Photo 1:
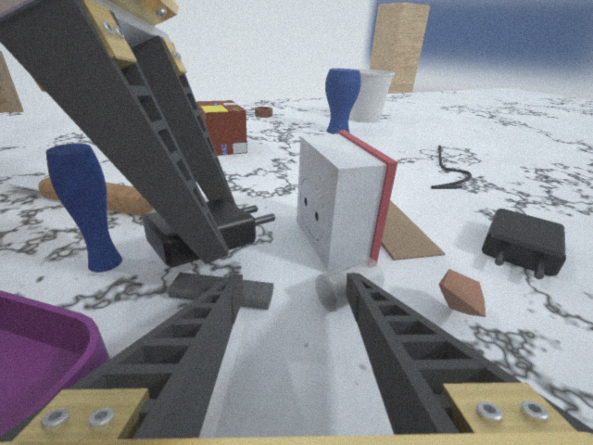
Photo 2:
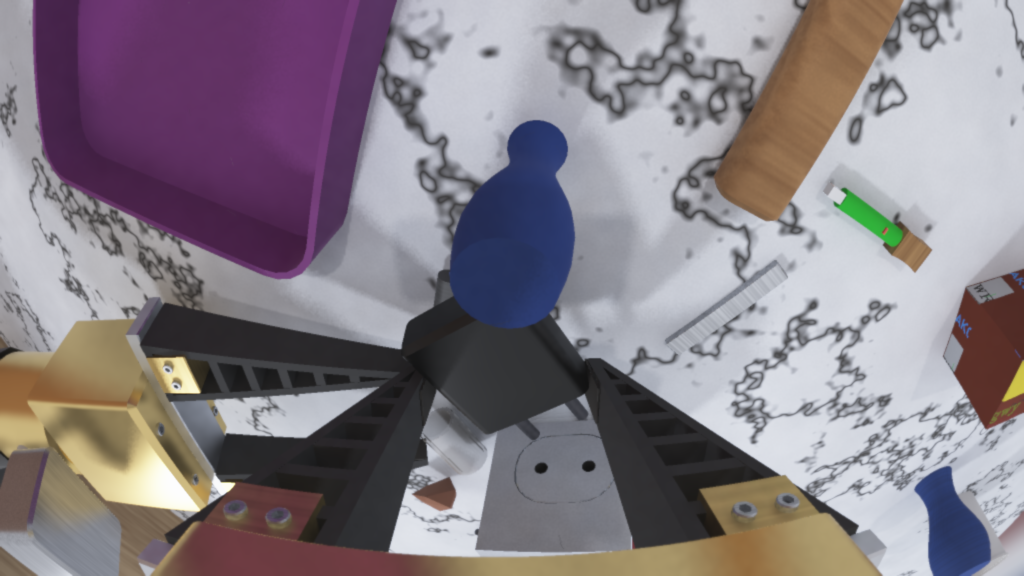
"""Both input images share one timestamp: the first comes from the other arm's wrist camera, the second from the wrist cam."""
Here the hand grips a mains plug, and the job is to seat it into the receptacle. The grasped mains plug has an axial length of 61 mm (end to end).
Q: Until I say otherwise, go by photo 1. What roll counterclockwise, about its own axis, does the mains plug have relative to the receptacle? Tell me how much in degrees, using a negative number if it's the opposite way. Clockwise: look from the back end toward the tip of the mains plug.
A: +9
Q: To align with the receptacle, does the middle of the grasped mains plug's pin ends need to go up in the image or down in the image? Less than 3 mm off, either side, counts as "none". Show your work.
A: Tip at (264,212), receptacle at (311,208)
Gap along the axis ≈ 27.6 mm
Pushed straight in, it lands at (309,207)
Its miss has a component of 1.6 px up in the image
Scale that way ≈ 1.67 px/mm
Offset = 1.6 / 1.67 = 1.0 mm
Answer: none
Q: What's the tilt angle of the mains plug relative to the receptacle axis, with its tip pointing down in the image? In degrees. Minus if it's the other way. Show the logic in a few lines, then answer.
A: Tip at (264,212)
50 mm back along its center line: (177,234)
If it were straight, that would be at (173,222)
The difference has a component of 11.4 px down in the image
At about 1.95 px/mm, that's 11.4 / 1.95 = 5.8 mm
Its back end leans asin(5.8 / 50) = 7° that way, so its tip points up in the image
Answer: -7
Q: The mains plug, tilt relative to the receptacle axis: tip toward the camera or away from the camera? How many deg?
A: 17 degrees away
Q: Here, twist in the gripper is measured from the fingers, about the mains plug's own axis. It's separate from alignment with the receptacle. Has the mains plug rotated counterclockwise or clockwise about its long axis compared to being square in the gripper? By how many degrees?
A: 1 degree counterclockwise
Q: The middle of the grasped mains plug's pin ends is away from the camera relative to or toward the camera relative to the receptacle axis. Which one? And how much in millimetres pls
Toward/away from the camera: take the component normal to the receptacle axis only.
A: 1.7 mm away
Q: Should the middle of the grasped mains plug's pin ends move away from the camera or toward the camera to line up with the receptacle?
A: toward
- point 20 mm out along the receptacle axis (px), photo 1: (278,212)
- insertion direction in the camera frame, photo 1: [0.95, -0.12, 0.28]
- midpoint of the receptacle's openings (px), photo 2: (564,467)
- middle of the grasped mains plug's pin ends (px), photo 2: (558,426)
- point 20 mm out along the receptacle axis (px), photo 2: (556,438)
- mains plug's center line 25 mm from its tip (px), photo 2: (522,385)
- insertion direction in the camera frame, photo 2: [0.23, 0.80, 0.56]
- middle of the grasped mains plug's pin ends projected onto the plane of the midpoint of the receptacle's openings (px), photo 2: (569,467)
